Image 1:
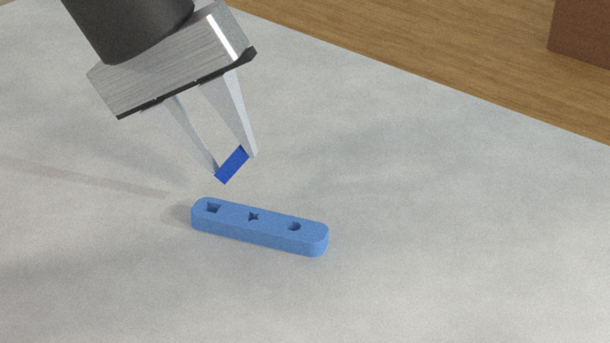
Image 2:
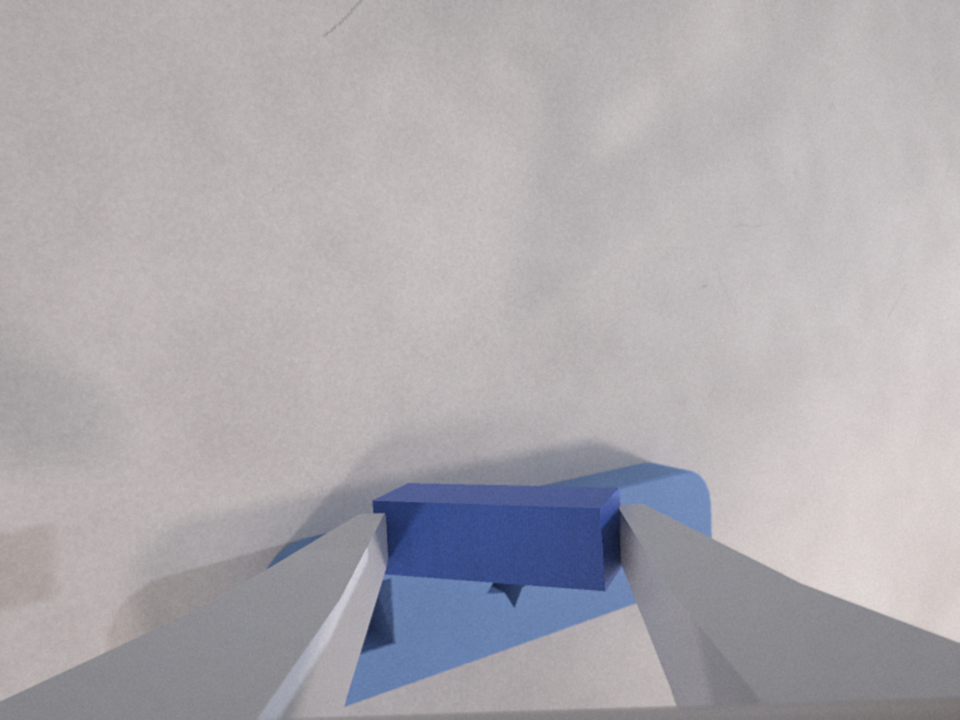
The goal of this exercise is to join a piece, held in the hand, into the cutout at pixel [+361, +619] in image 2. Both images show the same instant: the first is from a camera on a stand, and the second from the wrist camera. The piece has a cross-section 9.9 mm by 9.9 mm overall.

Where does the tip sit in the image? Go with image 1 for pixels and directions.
x=221, y=176
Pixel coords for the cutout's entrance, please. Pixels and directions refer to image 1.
x=211, y=207
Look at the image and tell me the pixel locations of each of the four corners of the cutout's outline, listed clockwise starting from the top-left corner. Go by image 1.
x=207, y=201, x=221, y=204, x=215, y=213, x=200, y=209
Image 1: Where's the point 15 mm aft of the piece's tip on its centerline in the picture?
x=233, y=163
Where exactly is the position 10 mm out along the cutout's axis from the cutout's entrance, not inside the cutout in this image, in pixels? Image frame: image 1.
x=211, y=194
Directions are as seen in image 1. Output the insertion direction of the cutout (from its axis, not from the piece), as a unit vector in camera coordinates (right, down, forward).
[-0.04, 0.84, 0.54]
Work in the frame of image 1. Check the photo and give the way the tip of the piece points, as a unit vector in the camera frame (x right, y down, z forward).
[-0.57, 0.60, 0.56]
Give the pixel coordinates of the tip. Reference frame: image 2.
x=393, y=526
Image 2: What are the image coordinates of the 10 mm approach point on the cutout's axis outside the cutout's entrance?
x=390, y=642
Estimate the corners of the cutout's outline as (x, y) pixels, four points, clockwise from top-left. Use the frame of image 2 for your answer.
x=327, y=595, x=390, y=578, x=394, y=642, x=332, y=662
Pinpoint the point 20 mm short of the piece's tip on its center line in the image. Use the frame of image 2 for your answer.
x=530, y=533
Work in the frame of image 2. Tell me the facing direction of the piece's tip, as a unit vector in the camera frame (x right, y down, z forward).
[-0.92, 0.04, 0.40]
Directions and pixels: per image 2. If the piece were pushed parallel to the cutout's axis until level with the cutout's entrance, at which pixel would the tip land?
x=354, y=507
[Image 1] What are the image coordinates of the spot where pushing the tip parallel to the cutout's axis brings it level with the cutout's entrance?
x=221, y=193
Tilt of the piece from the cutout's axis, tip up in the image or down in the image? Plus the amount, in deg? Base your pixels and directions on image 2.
4 degrees down
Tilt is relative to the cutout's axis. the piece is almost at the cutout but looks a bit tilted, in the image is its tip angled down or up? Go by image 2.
its tip is angled down.
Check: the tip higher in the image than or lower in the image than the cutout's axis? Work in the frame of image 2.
Higher
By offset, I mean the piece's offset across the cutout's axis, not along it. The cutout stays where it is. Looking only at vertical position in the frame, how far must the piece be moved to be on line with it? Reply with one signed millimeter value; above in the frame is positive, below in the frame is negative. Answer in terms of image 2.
-18 mm
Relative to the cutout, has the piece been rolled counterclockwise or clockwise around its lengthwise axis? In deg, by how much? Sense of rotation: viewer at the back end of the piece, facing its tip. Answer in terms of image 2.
0 degrees
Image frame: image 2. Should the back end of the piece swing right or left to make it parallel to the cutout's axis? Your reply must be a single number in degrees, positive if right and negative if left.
-34
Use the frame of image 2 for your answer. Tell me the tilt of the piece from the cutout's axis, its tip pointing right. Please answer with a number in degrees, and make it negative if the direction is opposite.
-34
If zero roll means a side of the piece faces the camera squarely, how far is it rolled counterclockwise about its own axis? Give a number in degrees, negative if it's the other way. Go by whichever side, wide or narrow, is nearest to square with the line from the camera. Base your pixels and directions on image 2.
18
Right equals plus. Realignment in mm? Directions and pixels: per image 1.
-7 mm
